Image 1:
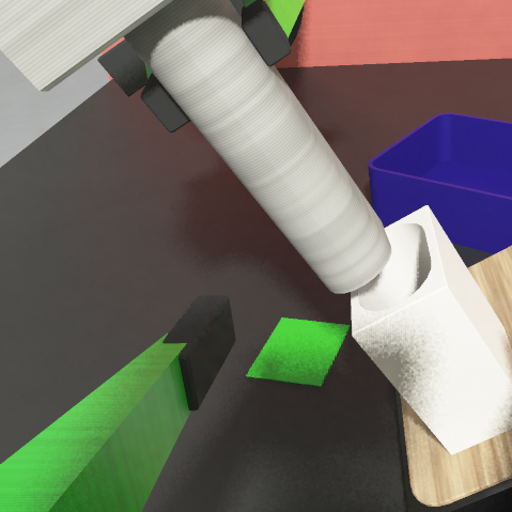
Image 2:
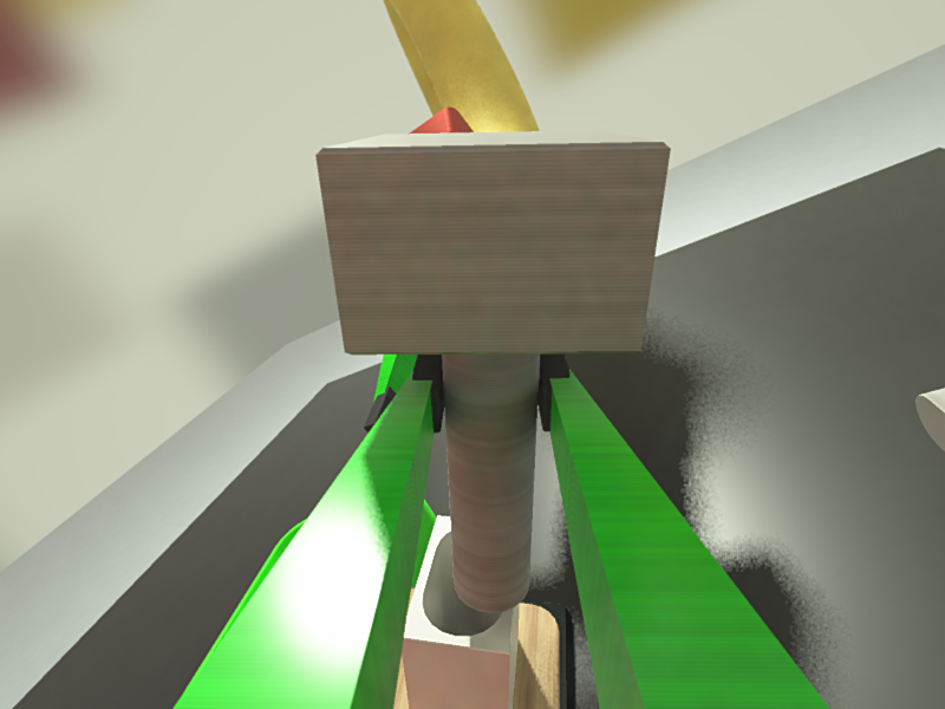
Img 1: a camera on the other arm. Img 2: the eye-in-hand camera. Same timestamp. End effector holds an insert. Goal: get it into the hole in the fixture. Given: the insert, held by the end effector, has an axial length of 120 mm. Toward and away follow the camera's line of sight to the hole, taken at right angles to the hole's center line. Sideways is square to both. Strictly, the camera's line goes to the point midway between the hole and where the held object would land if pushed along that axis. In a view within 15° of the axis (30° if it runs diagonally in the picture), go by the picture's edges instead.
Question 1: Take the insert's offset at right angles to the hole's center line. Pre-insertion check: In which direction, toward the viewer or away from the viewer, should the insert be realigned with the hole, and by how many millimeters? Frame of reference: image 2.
Away from the viewer, 1 mm

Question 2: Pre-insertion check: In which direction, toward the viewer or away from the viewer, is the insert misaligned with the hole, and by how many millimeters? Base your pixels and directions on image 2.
Toward the viewer, 1 mm

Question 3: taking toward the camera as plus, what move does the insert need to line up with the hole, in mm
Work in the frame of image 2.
-1 mm

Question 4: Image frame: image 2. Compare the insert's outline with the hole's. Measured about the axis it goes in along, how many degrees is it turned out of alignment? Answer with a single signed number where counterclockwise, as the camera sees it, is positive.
+7.7 degrees

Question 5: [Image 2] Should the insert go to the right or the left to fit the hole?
It should go to the left.
